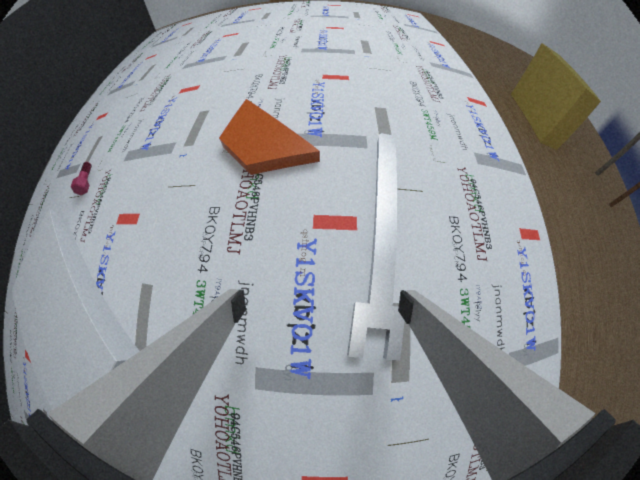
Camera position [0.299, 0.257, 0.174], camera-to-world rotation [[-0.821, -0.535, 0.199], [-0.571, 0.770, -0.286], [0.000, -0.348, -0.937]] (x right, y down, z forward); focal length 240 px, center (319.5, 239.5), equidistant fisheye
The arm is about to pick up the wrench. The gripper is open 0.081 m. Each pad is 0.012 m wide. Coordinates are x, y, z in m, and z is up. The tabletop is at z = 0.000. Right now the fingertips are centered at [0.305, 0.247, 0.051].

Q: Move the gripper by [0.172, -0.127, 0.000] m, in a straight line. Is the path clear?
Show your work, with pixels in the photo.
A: Path of the gripper's tip: [322, 302] to [250, 77]
Height above the table: 0.051 m to 0.051 m
Nothing is in the way.
Answer: Yes.
